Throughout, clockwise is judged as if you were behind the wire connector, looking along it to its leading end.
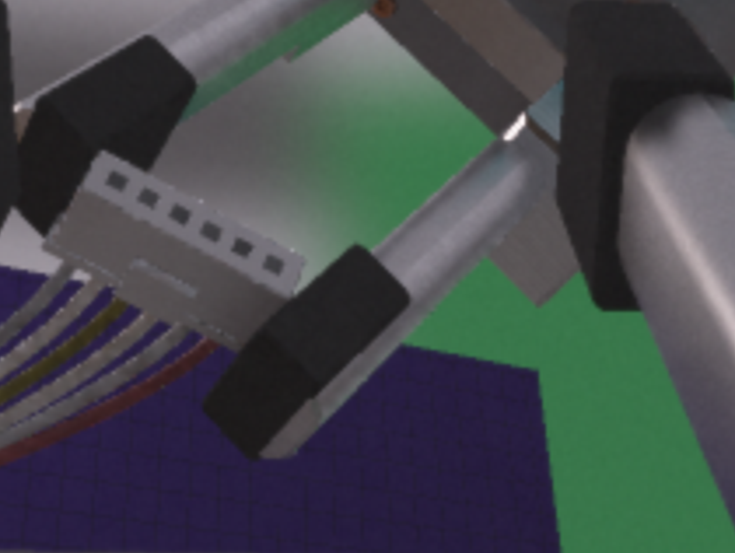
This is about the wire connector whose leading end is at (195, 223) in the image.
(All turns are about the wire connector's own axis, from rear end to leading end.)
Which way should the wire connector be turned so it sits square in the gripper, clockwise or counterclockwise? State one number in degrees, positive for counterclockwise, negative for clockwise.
+22
